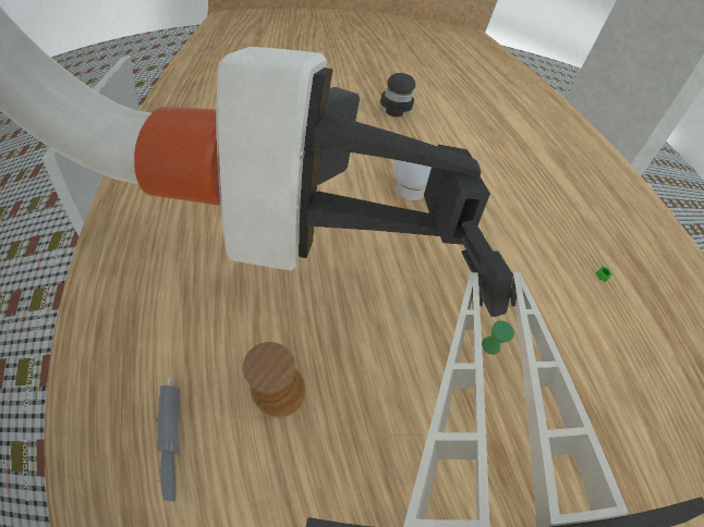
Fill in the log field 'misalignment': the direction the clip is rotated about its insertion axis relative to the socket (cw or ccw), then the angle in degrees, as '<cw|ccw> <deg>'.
ccw 17.0

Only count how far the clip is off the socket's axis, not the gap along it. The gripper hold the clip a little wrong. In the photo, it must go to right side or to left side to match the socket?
Right side

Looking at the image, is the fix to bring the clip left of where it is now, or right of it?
The fix is to bring it right.

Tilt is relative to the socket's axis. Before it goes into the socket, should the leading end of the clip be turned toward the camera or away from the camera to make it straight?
away

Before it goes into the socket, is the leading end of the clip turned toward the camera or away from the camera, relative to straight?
toward

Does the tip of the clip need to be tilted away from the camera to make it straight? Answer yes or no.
yes

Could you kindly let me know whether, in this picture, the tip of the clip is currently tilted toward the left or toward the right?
The tip is tilted toward the left.

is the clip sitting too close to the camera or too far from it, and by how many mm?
too far from the camera, 5.9 mm
